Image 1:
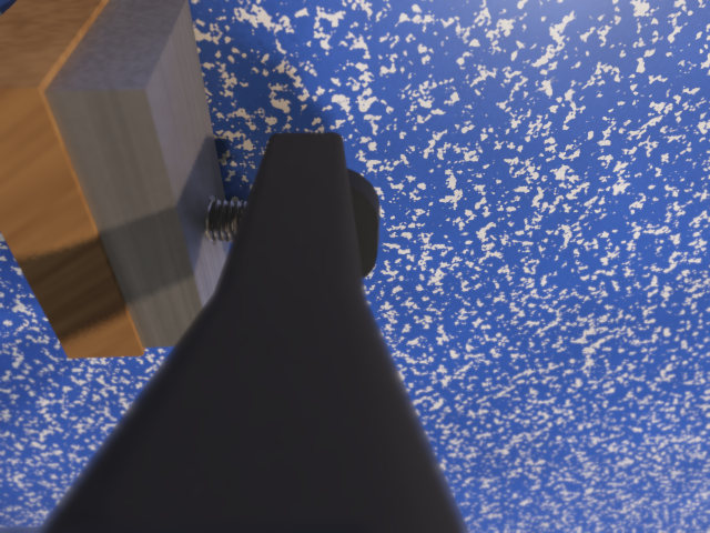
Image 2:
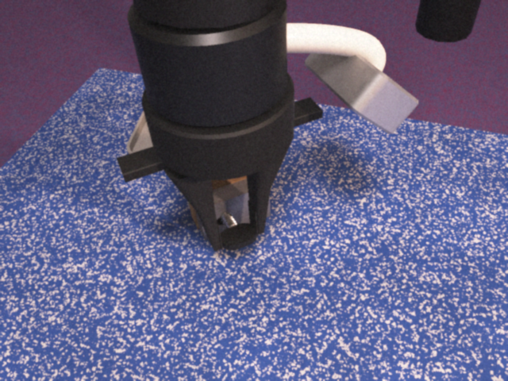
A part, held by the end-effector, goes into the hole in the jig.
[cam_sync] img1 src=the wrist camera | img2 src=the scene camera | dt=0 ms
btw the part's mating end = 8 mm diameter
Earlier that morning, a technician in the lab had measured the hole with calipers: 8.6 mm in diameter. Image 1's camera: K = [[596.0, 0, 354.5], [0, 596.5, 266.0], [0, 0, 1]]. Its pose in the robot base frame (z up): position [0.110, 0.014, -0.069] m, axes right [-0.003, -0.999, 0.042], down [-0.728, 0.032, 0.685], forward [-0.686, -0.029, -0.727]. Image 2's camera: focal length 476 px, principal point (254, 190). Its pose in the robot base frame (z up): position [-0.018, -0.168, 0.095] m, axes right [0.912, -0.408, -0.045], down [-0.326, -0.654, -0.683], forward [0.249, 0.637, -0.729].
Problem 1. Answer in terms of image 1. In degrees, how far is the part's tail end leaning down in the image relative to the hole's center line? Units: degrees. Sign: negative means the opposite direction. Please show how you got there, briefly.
Tip at (211, 220)
30 mm back along its center line: (372, 231)
If it were straight, that would be at (372, 215)
The difference has a component of 15.5 px down in the image
At about 5.45 px/mm, that's 15.5 / 5.45 = 2.8 mm
Its tail end leans asin(2.8 / 30) = 5° that way, so its tip points up in the image
Final answer: 5
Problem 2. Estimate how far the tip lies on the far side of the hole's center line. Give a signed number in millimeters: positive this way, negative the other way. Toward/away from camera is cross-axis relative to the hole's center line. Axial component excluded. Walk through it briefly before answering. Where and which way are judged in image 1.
Image 1: tip at (211, 220), hole at (213, 220)
Image 2: tip at (226, 216), hole at (222, 221)
Let g be the gap along the axis, d the offset away from image 1's camera, and s the offset downward in image 1
s ≈ 0.0 mm
In image 1 it looks -0.4 mm out along the axis: 0.98 g + 0.2 d = -0.4
In image 2 it looks 4.1 mm across the axis (right is positive): -0.77 d - 0.63 s = 4.1
Solving: g = 0.7 mm, d = -5.3 mm
Final answer: -5.3
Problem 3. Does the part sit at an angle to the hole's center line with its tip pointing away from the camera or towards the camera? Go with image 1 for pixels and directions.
Away
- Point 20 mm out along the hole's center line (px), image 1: (316, 217)
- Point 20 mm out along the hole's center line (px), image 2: (233, 242)
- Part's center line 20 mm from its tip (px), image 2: (237, 234)
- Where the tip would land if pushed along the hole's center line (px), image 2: (225, 215)
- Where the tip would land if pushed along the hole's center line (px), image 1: (207, 220)
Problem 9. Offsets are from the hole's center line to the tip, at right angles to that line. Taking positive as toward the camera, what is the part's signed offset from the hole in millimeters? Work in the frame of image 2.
+3.3 mm
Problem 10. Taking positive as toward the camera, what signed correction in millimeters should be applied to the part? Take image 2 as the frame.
-3.3 mm
